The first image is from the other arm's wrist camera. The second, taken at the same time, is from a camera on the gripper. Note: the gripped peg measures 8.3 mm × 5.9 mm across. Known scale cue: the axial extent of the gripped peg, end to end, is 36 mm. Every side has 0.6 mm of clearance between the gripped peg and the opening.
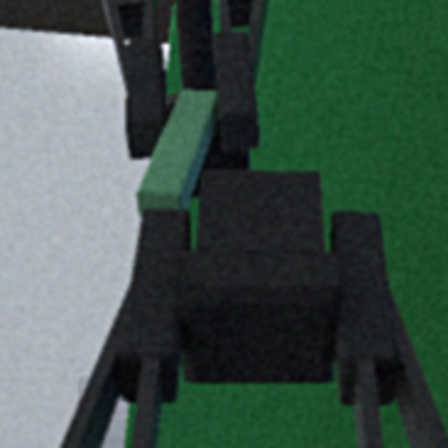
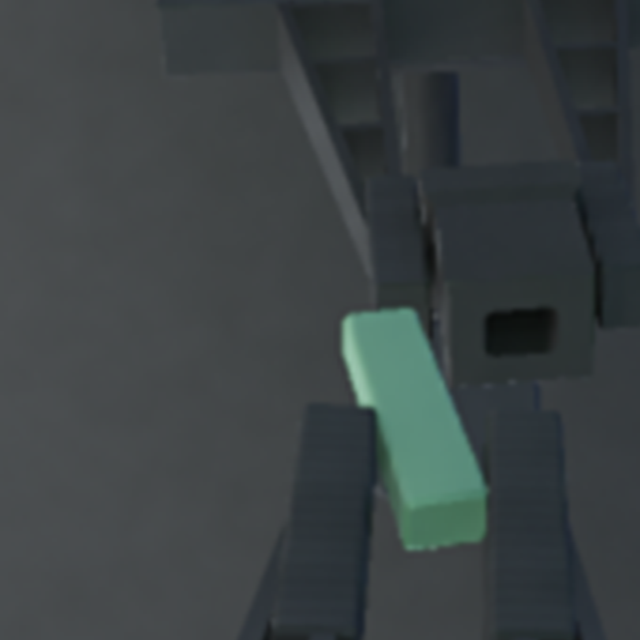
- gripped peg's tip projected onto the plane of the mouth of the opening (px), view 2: [376, 284]
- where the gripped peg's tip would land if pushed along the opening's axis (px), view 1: [153, 246]
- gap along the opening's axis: 9.8 mm
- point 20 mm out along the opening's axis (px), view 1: [261, 132]
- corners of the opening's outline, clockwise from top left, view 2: [483, 311], [558, 306], [558, 352], [484, 358]
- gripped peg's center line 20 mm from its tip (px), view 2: [413, 427]
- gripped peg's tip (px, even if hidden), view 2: [379, 331]
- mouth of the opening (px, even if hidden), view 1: [260, 208]
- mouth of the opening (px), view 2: [521, 332]
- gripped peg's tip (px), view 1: [158, 206]
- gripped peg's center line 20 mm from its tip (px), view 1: [183, 144]

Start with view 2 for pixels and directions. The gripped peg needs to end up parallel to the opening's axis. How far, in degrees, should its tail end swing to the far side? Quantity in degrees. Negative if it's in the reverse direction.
4

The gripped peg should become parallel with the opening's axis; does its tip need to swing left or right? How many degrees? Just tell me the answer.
9 degrees right
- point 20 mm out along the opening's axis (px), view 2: [543, 436]

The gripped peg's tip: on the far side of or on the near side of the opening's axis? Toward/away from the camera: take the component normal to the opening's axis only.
near side
